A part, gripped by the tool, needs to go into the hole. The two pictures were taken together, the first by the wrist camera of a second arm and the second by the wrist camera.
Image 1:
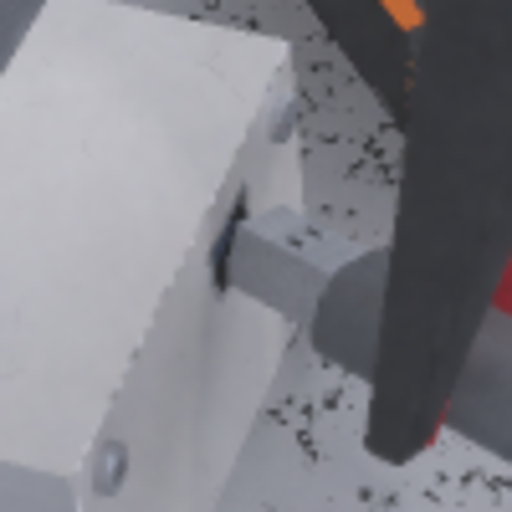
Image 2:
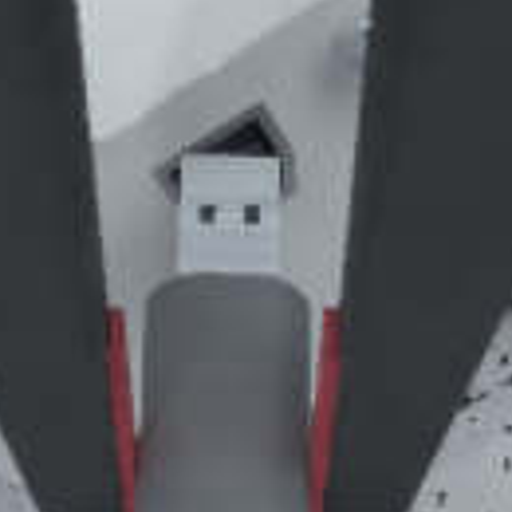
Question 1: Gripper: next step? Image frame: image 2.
Tilt the part's back end 15° right and 6° toward the camera, pivoting on its tip. Roll it 28° counterclockwise, as seen from its back end. Move the part 1 mm away from the camera. Then guide it straight in.
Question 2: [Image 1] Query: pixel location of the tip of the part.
(249, 244)
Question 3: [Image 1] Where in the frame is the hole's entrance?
(230, 247)
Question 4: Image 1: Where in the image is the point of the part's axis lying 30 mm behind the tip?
(499, 382)
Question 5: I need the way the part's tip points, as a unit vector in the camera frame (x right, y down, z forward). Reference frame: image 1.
[-0.82, -0.45, 0.36]
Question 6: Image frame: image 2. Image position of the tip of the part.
(230, 185)
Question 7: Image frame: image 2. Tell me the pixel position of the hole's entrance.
(233, 176)
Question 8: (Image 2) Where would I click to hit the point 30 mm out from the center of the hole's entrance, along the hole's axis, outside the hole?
(315, 453)
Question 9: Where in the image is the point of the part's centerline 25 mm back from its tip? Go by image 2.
(224, 454)
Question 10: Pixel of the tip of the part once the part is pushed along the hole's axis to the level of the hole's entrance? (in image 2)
(225, 166)
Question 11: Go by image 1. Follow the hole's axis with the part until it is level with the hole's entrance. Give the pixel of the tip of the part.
(229, 239)
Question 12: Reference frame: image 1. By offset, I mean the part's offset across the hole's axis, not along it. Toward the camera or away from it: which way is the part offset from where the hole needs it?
Toward
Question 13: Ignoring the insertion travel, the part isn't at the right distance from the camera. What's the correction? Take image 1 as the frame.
Move it farther from the camera.
